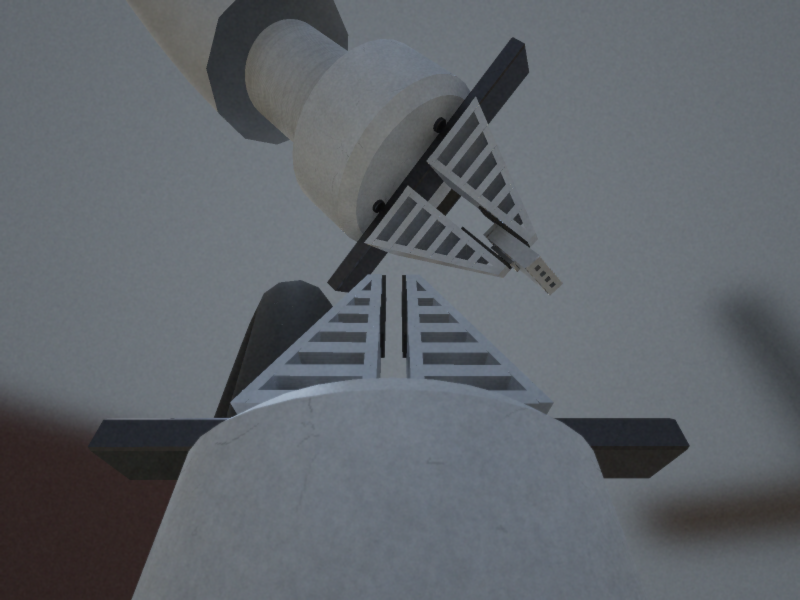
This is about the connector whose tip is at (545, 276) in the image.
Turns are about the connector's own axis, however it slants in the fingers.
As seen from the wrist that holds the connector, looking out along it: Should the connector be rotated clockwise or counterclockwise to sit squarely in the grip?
clockwise
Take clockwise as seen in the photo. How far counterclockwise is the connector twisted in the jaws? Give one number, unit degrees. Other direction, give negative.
-5
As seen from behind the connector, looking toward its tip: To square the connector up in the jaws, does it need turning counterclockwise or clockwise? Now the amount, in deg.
clockwise, 5 degrees
